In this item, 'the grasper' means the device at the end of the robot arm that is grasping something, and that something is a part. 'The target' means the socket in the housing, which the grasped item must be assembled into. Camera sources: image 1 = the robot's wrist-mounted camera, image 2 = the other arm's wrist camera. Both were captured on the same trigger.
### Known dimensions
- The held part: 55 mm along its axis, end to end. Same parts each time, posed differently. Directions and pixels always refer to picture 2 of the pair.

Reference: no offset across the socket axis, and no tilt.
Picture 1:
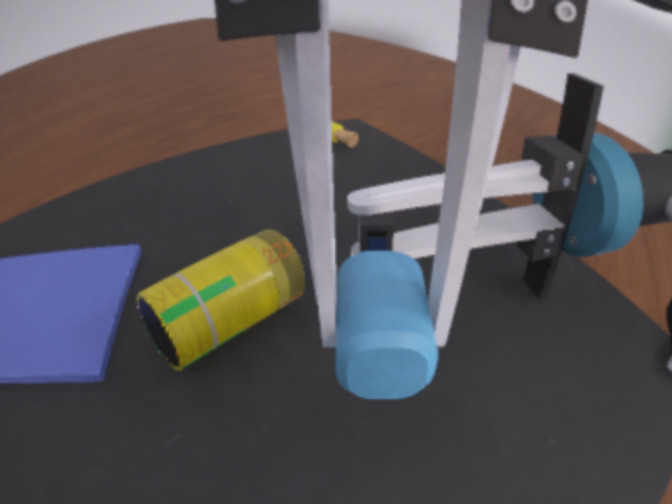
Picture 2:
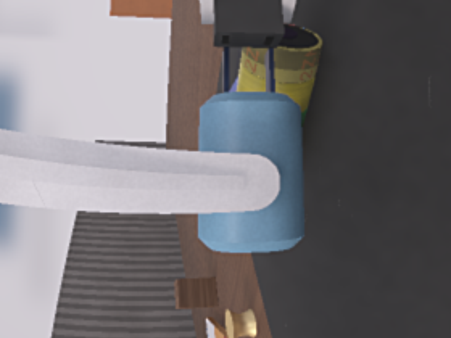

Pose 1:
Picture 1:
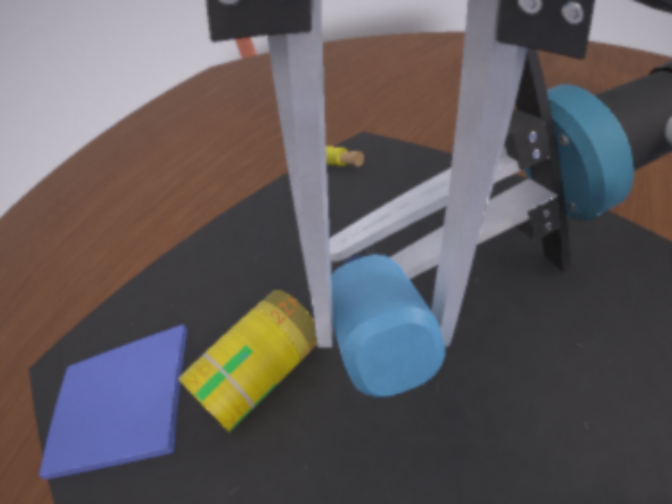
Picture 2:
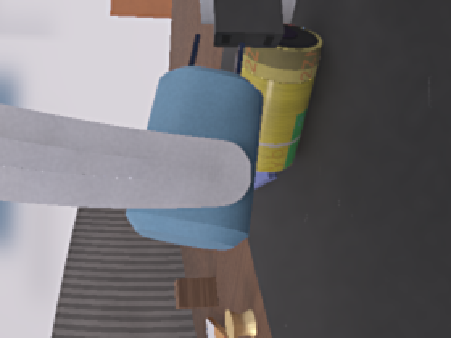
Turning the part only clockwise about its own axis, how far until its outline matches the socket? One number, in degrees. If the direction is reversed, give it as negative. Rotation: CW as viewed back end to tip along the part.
-4
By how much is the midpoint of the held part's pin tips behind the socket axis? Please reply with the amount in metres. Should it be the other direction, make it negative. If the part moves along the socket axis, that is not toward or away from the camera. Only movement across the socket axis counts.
-0.0025
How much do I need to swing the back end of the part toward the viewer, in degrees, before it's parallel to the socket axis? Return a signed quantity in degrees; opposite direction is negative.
-15

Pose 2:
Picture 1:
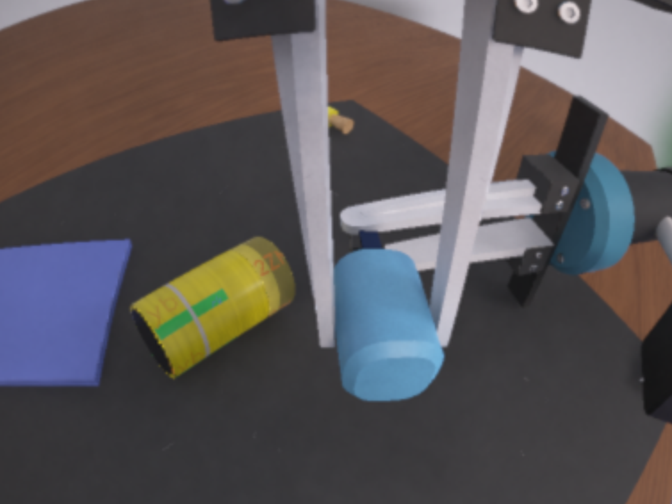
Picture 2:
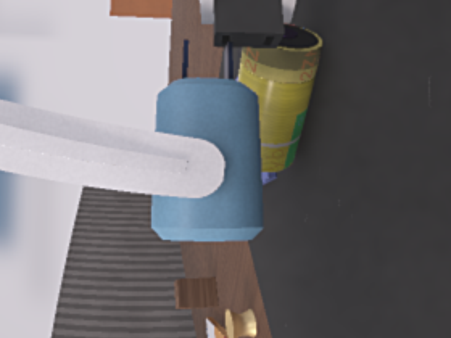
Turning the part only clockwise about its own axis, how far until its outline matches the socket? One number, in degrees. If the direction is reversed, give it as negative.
-4
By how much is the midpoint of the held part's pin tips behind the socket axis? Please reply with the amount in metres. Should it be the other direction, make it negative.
0.0007
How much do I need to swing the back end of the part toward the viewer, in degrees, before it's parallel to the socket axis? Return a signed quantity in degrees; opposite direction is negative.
-7

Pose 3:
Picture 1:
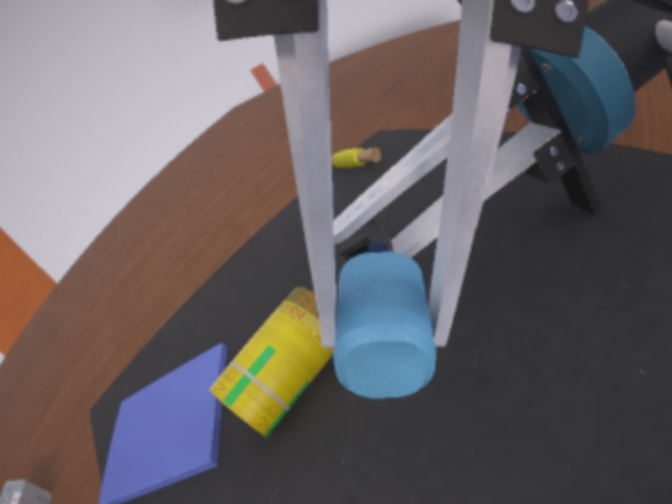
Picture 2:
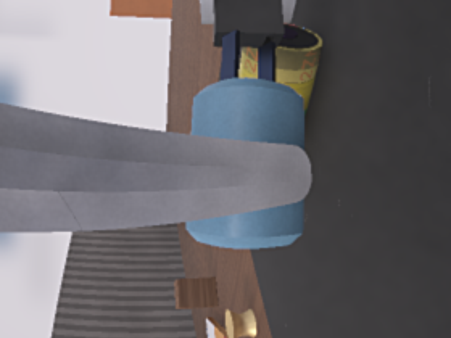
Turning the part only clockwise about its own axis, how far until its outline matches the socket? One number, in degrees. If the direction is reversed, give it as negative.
-30
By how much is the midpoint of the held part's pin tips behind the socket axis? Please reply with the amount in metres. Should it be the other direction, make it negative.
-0.0046
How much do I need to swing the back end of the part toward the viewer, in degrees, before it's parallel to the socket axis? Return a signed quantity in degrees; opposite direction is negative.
-1

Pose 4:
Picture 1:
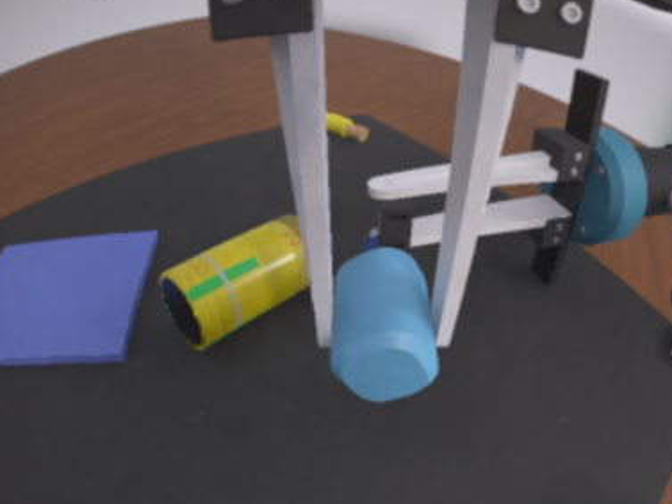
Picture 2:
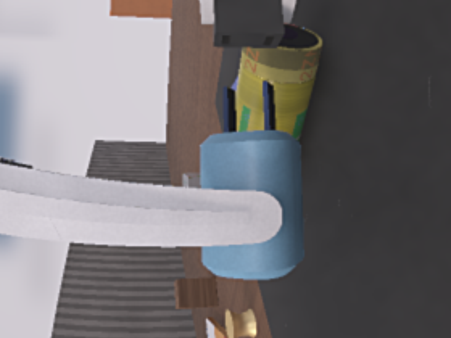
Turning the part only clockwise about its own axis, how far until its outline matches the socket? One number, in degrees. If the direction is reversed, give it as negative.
29
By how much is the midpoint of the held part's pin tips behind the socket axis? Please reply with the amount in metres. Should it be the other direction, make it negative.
0.0069
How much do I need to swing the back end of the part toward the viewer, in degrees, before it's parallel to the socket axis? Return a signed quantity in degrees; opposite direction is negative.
2
